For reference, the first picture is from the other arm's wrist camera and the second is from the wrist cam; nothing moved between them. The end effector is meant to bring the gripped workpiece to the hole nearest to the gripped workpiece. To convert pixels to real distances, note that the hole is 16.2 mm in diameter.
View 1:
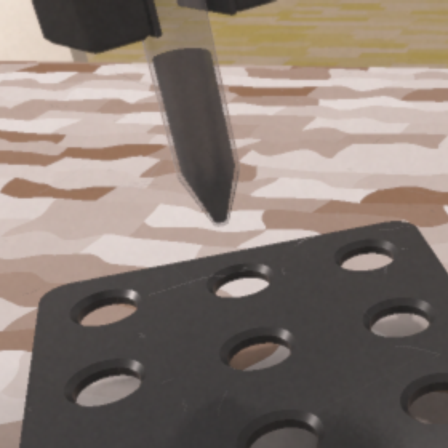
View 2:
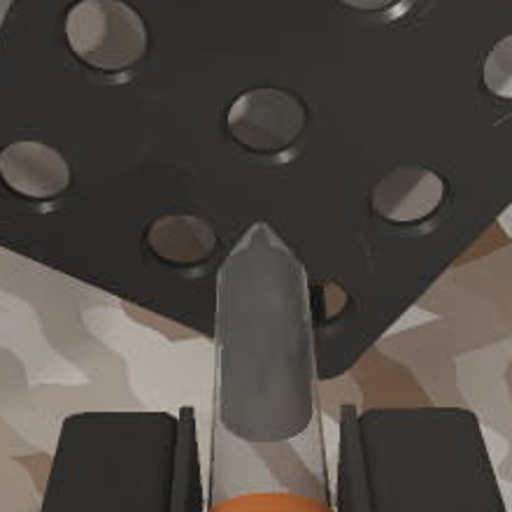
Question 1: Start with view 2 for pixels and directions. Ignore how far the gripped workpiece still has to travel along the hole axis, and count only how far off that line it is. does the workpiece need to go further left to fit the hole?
no
